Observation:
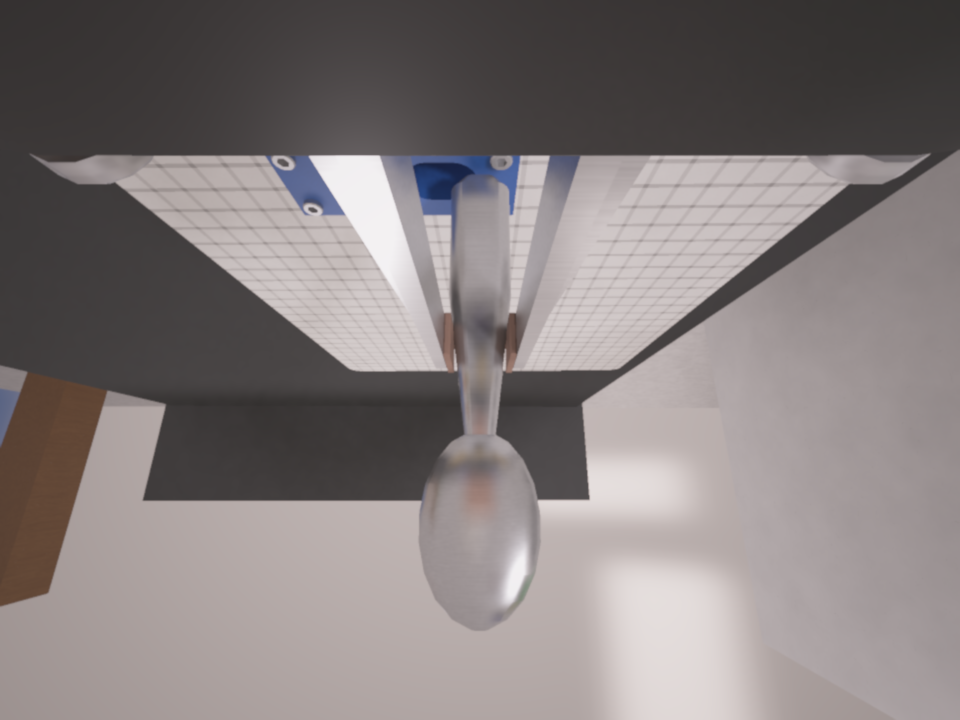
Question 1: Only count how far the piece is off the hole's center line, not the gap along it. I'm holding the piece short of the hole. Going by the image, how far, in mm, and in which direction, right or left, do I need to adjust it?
11.6 mm, left

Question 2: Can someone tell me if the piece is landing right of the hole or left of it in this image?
It's landing right of it.

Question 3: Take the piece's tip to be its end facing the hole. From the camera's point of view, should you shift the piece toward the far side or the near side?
The far side

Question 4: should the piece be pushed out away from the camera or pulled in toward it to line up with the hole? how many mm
pushed out away from the camera, 4.0 mm
